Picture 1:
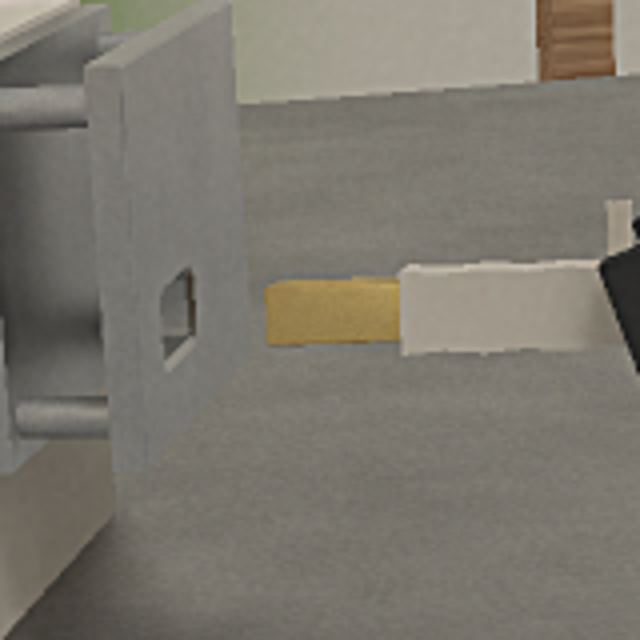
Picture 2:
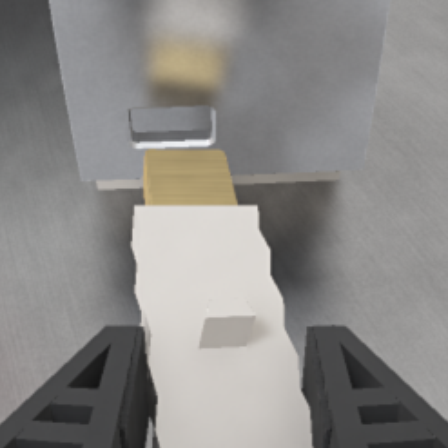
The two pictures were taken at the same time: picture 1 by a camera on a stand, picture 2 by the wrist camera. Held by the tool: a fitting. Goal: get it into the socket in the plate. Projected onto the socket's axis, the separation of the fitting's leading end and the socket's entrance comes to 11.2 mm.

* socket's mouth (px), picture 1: (179, 318)
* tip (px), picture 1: (271, 313)
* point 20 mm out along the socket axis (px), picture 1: (338, 315)
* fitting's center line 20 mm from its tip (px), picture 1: (433, 308)
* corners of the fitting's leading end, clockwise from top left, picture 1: (264, 288), (276, 282), (278, 337), (266, 344)
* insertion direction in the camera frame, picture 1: [-0.98, 0.01, 0.18]
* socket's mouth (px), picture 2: (170, 127)
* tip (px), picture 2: (183, 163)
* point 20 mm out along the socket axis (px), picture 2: (170, 195)
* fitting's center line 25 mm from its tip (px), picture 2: (199, 263)
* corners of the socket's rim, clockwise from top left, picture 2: (127, 111), (211, 108), (212, 142), (131, 145)
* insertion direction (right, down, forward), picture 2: [-0.05, -0.65, 0.76]
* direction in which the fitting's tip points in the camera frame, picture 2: [-0.15, -0.64, 0.75]
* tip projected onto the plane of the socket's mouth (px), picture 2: (182, 127)
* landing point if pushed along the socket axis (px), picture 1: (183, 314)
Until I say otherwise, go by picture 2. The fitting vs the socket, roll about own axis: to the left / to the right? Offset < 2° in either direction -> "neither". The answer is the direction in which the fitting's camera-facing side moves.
right
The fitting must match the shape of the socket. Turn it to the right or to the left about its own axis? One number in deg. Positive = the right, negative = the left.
-9
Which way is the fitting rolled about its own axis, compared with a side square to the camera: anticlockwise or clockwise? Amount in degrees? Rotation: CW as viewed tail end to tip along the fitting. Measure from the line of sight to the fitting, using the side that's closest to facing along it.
13° clockwise
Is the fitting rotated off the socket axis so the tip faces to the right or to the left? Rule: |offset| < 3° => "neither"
left
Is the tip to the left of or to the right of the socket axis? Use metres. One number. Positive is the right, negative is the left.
0.0025
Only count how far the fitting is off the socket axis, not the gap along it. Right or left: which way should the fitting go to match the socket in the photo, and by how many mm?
Left, 2.5 mm
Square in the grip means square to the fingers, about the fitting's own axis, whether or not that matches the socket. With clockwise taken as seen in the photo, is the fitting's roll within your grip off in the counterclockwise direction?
No
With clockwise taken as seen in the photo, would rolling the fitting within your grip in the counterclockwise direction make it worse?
No
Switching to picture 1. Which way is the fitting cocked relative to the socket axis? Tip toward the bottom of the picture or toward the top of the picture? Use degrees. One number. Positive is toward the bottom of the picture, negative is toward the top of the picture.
1
